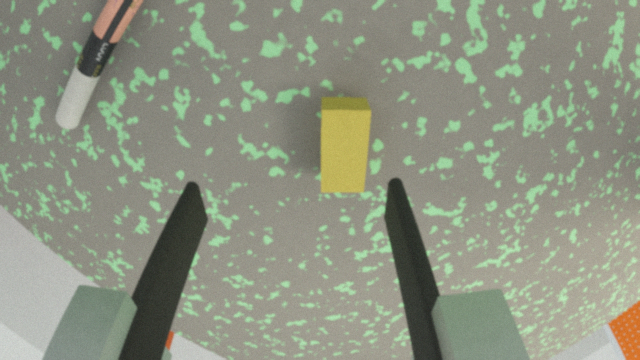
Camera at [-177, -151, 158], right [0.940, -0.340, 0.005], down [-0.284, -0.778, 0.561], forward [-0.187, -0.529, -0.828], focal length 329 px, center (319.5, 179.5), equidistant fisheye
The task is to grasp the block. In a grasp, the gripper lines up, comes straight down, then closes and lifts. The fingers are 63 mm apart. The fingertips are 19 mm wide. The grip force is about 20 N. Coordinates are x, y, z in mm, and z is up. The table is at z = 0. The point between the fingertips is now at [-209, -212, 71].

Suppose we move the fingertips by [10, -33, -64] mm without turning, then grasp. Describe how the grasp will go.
It's held firmly, and lifts cleanly.

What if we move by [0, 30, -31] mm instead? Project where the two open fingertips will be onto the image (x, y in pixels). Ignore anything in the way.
[188, 97] and [350, 89]

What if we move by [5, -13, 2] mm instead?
[232, 228] and [407, 225]

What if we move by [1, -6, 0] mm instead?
[214, 214] and [392, 211]

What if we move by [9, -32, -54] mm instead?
[278, 180] and [398, 178]

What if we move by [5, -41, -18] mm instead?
[270, 243] and [408, 240]

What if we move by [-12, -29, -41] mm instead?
[235, 201] and [361, 199]

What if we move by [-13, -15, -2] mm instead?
[199, 236] and [360, 235]

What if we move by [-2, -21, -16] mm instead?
[235, 216] and [386, 214]
